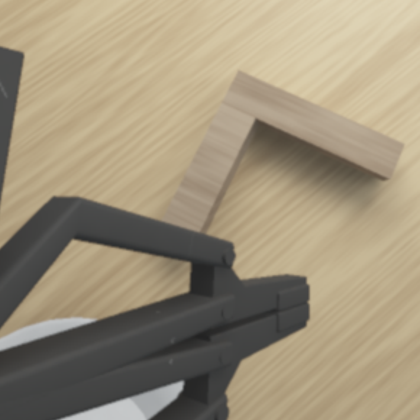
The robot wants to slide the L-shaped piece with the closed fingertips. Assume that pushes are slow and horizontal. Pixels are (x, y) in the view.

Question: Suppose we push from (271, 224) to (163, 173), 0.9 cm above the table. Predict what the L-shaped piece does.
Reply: It slides, and turns clockwise by about 40° (seen from above).

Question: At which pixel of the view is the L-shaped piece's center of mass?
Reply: (270, 145)

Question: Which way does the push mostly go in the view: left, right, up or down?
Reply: left
